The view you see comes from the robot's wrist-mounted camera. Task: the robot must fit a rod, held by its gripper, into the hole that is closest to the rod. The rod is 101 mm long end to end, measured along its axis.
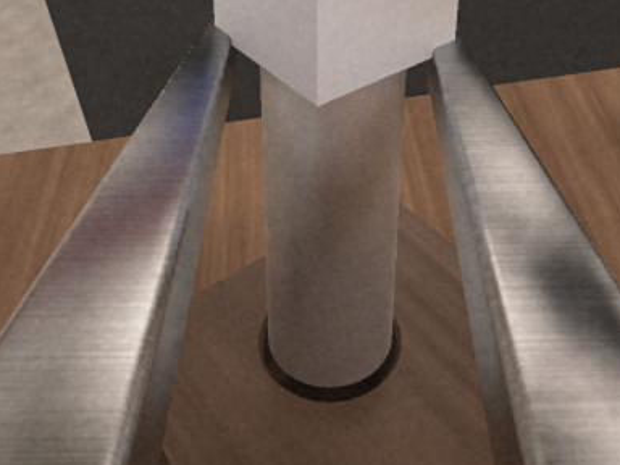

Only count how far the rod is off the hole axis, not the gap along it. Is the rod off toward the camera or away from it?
toward

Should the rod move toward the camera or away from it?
away

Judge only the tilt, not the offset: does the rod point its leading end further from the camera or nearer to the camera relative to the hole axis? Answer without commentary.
Nearer

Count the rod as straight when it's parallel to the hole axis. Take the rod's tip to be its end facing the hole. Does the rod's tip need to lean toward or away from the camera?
It needs to lean away from the camera.
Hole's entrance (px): x=330, y=338
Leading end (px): x=330, y=333
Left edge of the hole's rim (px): x=263, y=338
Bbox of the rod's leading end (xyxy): [268, 287, 391, 387]
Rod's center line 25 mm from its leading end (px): x=331, y=243
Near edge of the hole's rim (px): x=329, y=398
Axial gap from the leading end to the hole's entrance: 5.6 mm
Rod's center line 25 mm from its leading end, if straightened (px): x=331, y=245
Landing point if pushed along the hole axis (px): x=330, y=352
